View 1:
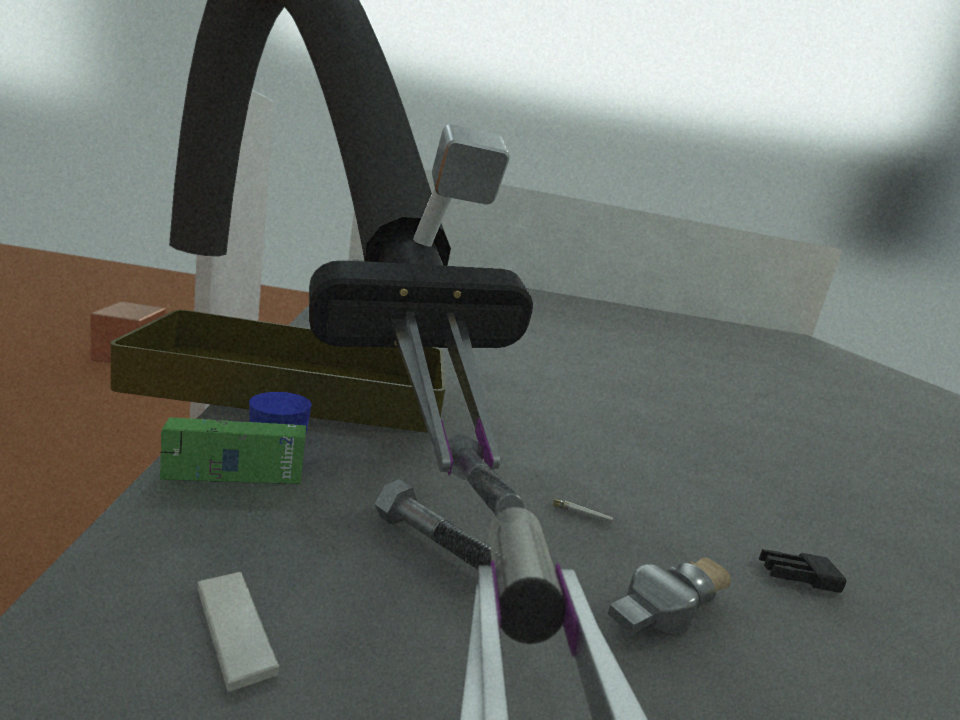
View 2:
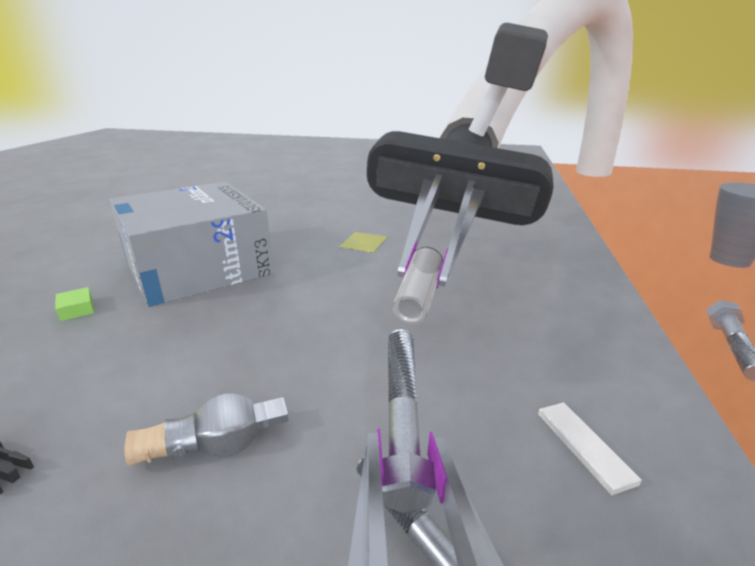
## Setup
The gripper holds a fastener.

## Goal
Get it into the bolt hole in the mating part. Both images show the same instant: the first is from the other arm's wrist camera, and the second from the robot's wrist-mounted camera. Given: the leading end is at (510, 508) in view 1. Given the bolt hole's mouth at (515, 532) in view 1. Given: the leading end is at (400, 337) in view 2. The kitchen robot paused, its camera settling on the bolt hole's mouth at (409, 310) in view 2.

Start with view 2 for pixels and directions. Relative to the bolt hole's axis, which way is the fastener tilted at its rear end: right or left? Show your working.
Leading end at (400, 337)
50 mm back along its center line: (403, 431)
If it were straight, that would be at (369, 424)
The difference has a component of 34.7 px right
At about 2.63 px/mm, that's 34.7 / 2.63 = 13.2 mm
Its rear end leans asin(13.2 / 50) = 15° that way, so its leading end points left
Final answer: right
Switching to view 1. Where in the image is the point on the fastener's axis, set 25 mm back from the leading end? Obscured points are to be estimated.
(489, 486)
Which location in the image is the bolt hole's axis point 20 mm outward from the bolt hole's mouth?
(510, 509)
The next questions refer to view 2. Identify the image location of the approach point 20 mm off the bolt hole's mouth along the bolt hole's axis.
(400, 336)
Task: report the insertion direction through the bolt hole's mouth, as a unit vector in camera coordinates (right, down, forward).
[0.28, -0.57, 0.77]
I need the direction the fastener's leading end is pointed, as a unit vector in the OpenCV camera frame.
[0.02, -0.63, 0.78]
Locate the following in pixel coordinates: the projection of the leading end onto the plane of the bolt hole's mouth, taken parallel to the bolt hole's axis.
(410, 310)
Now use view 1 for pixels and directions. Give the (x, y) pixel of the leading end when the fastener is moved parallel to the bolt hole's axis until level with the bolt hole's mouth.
(514, 532)
